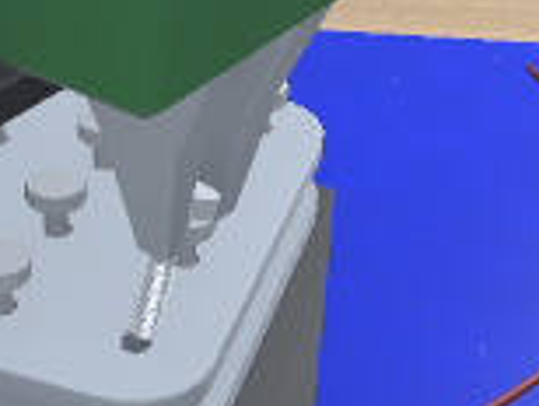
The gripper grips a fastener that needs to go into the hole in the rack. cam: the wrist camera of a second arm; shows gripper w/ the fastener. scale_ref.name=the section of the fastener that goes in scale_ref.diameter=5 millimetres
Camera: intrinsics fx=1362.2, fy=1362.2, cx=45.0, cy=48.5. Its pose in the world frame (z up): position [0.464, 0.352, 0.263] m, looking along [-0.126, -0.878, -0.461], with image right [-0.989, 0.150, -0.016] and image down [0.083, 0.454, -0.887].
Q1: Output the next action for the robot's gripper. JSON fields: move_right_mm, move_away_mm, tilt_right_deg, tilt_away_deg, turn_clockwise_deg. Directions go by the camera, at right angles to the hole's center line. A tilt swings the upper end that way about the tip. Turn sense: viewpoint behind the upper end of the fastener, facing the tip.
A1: {"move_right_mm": -1.0, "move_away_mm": 1.4, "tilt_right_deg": -15, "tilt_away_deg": -18, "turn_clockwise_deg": 0}

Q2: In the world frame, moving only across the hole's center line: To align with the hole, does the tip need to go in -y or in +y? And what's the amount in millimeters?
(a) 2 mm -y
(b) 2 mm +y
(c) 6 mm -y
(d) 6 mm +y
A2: a

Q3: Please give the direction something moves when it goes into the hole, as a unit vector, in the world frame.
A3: [0.00, 0.00, -1.00]

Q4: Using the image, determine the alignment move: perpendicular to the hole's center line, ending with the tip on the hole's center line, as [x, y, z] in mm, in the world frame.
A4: [0.6, -1.6, 0.0]

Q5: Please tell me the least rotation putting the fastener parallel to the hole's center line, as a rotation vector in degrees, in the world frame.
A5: [-13, 19, 0]

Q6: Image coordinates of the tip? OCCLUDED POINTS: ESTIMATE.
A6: (140, 334)

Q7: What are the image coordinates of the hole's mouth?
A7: (134, 340)

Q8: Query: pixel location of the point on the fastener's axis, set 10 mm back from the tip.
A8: (157, 281)

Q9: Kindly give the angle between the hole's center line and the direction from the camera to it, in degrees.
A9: 50°

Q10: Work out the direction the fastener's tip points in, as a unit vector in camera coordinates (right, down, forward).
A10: [-0.27, 0.95, 0.18]

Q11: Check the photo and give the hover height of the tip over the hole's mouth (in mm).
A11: 3 mm

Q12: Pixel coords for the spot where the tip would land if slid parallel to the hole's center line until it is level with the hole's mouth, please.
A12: (140, 346)
